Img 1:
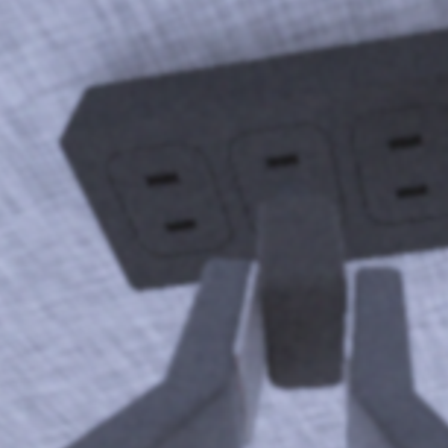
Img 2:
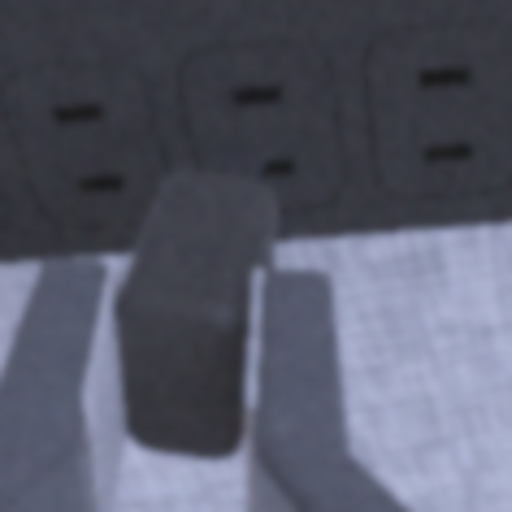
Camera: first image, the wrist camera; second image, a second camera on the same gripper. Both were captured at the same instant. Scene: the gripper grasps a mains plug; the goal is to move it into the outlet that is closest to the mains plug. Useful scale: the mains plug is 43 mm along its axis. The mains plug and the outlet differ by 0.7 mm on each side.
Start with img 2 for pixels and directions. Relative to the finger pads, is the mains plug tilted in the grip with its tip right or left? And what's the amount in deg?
8° right
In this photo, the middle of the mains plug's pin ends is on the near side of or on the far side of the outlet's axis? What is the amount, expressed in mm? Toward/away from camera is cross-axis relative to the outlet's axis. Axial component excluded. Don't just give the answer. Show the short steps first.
Img 2: tip at (244,185), outlet at (263,133)
Img 1: tip at (294,208), outlet at (289,185)
Let g be the gap along the axis, d the offset away from img 2's camera, and s the offset to the right in img 2
s ≈ -1.6 mm
In img 2 it looks 7.9 mm out along the axis: 0.52 g + 0.85 d + 0.01 s = 7.9
In img 1 it looks 4.7 mm out along the axis: 0.52 g - 0.85 d - 0.01 s = 4.7
Solving: g = 12.1 mm, d = 1.9 mm
=> 1.9 mm to the far side
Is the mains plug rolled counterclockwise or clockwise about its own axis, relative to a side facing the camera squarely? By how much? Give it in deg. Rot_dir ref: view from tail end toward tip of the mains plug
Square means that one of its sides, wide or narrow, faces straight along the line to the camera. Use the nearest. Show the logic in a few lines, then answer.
Across its tip, its midline runs from (223,183) to (265,188)
Square to the camera, that would run from (224,178) to (264,192)
So it's rolled about 15° counterclockwise
=> 15° counterclockwise
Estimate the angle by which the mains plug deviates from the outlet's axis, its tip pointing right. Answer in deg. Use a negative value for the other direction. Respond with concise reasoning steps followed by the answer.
Tip at (244,185)
30 mm back along its center line: (201,317)
If it were straight, that would be at (222,317)
The difference has a component of 20.7 px left
At about 7.75 px/mm, that's 20.7 / 7.75 = 2.7 mm
Its tail end leans asin(2.7 / 30) = 5° that way, so its tip points right
=> 5
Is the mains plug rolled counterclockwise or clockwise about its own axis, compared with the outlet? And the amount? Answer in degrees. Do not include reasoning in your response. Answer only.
11° clockwise
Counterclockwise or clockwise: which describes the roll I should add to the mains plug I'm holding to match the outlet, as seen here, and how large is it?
Counterclockwise, 11°.
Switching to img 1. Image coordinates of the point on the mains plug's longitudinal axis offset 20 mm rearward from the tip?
(299,263)
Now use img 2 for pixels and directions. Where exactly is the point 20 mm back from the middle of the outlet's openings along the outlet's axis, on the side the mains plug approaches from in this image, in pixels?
(251,208)
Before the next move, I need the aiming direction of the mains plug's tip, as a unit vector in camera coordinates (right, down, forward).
[0.15, -0.73, 0.67]
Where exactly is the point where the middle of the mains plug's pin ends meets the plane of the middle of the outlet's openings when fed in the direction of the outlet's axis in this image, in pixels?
(252,141)
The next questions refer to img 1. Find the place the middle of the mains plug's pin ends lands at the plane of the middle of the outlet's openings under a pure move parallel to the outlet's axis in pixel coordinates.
(296,179)
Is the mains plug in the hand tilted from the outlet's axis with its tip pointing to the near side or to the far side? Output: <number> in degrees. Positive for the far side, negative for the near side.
1
